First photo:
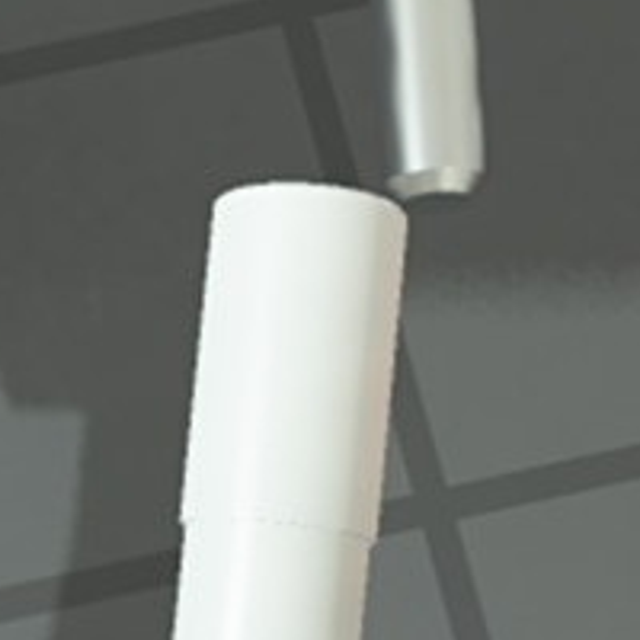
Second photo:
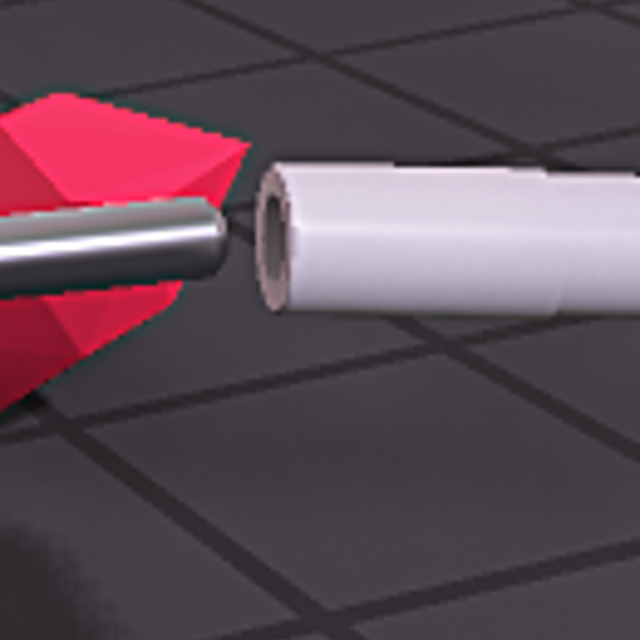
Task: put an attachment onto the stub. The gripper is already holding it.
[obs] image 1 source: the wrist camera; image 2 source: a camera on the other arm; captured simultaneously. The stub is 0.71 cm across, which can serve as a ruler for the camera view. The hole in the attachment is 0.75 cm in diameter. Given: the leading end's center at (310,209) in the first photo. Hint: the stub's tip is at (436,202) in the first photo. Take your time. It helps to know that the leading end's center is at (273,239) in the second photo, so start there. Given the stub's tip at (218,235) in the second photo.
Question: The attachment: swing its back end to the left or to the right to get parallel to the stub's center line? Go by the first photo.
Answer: Right
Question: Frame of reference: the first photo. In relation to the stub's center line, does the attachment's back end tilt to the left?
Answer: Yes
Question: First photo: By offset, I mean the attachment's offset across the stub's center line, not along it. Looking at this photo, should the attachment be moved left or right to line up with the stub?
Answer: It should be moved right.
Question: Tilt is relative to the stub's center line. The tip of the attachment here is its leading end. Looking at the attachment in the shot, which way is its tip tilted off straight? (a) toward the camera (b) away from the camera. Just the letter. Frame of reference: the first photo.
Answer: a
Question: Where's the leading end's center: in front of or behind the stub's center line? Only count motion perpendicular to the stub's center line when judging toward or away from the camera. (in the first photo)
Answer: In front
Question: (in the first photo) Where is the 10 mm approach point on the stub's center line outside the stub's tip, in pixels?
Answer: (445,346)
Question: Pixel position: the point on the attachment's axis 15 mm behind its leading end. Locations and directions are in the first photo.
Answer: (287,434)
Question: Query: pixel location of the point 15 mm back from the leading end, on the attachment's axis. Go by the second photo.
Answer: (459,243)
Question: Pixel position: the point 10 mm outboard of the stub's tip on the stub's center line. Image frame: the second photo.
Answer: (332,223)
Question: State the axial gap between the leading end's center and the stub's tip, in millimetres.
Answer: 1.4 mm
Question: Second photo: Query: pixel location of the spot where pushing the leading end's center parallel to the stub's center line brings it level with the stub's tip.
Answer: (257,240)
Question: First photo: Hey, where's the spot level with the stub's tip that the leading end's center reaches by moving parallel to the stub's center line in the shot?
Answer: (309,189)
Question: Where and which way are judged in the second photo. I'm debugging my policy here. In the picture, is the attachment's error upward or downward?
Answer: Downward
